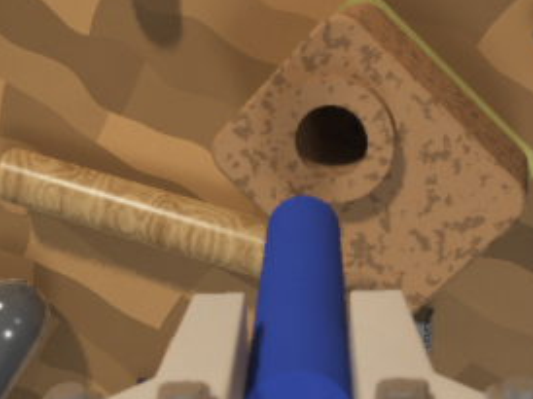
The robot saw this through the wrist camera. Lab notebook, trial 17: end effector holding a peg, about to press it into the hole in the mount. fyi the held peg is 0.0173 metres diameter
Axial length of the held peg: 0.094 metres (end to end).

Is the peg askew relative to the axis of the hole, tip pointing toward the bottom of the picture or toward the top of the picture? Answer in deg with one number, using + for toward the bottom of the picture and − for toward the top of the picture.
-1

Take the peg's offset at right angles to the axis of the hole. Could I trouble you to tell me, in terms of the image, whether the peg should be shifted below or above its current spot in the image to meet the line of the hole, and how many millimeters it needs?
Above, 18.4 mm

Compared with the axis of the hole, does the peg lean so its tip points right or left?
left

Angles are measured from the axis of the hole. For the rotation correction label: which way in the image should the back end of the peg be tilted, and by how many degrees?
Left, 11°

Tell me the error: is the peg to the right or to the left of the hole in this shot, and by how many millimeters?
To the left, 3.6 millimeters

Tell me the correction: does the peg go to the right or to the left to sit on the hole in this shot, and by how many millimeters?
To the right, 3.6 millimeters

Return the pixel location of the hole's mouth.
(331, 141)

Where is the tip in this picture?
(303, 230)

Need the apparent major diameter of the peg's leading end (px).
73

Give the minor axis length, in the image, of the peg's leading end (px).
69

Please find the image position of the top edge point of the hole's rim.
(331, 105)

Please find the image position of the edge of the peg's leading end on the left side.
(267, 230)

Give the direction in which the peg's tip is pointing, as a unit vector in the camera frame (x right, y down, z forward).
[0.03, -0.33, 0.94]

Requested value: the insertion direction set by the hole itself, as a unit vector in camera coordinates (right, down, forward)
[0.22, -0.31, 0.92]

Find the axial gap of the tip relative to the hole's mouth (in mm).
15.3

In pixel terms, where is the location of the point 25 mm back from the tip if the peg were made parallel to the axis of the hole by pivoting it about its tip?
(279, 263)

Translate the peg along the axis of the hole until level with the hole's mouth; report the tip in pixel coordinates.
(316, 213)
